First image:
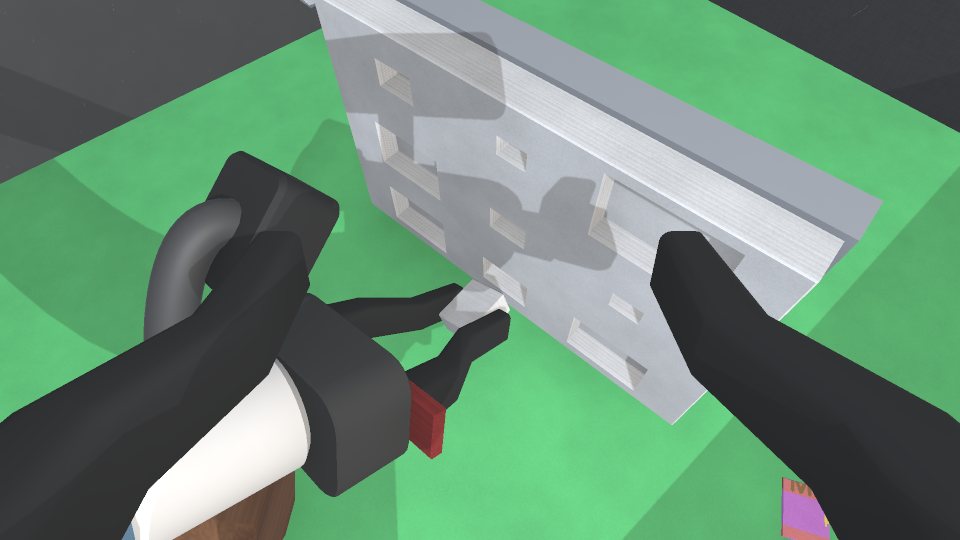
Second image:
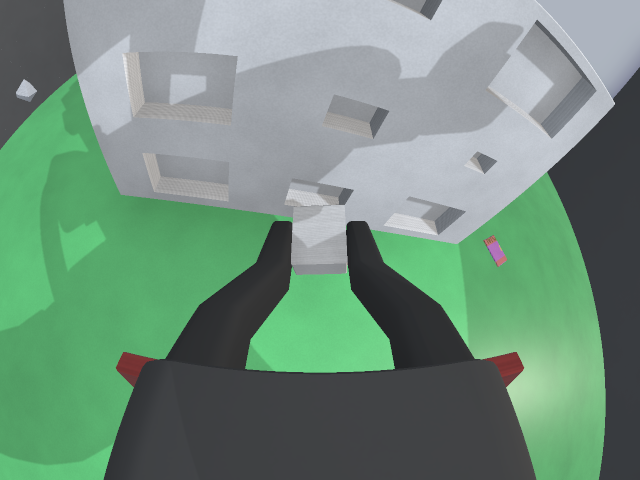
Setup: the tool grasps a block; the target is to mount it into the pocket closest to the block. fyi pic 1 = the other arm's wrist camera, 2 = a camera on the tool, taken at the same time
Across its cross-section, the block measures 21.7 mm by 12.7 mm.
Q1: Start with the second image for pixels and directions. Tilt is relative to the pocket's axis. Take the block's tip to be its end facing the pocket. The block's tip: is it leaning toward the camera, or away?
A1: toward

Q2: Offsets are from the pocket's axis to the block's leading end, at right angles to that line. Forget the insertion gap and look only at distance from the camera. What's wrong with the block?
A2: Too close to the camera.

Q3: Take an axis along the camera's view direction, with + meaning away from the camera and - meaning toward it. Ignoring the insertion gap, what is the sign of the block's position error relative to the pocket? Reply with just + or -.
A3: -

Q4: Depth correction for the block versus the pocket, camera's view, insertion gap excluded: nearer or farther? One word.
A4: farther

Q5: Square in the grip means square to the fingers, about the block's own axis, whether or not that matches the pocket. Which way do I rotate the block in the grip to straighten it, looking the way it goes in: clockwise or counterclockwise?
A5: clockwise

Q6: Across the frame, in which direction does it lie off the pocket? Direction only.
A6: right

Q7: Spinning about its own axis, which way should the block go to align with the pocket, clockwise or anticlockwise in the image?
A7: It should go clockwise.

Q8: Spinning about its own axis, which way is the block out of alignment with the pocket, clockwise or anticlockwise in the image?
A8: It's out anticlockwise.

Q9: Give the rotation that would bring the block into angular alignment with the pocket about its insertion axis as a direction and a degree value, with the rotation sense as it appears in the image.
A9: clockwise 21 deg
